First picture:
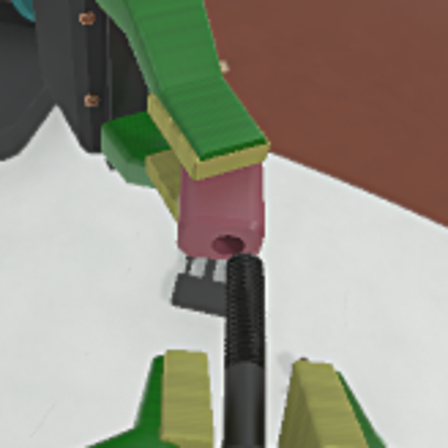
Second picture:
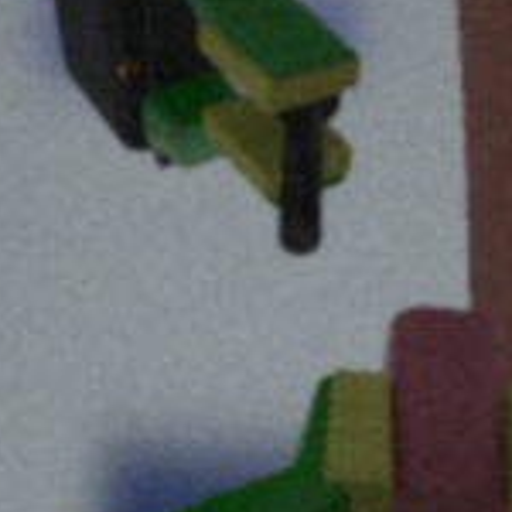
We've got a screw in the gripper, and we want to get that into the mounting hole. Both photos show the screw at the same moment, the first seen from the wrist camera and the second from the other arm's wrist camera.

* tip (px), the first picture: [244, 264]
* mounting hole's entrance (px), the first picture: [228, 245]
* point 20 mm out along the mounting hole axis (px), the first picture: [227, 313]
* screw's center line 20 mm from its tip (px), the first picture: [245, 347]
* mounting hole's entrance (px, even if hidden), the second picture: [441, 356]
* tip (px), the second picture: [299, 241]
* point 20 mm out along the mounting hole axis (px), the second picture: [440, 265]
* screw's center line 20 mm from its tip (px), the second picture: [302, 168]
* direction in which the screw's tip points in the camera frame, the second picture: [-0.03, 0.83, -0.56]
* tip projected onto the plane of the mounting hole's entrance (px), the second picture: [285, 343]
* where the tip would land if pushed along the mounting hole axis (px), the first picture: [243, 180]
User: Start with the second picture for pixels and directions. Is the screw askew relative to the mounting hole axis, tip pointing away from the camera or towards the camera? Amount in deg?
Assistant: 0.4° away
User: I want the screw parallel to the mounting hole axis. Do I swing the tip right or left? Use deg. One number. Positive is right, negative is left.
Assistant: -3.9
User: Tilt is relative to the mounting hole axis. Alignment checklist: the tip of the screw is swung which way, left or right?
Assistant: right
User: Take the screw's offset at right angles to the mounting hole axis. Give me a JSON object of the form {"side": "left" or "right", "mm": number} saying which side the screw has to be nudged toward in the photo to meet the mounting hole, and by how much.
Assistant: {"side": "right", "mm": 24.5}
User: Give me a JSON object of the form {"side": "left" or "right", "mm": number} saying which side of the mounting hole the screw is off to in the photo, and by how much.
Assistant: {"side": "left", "mm": 24.5}
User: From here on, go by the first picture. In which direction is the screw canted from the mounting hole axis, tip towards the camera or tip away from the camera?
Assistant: away
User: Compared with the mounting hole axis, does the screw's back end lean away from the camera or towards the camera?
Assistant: towards
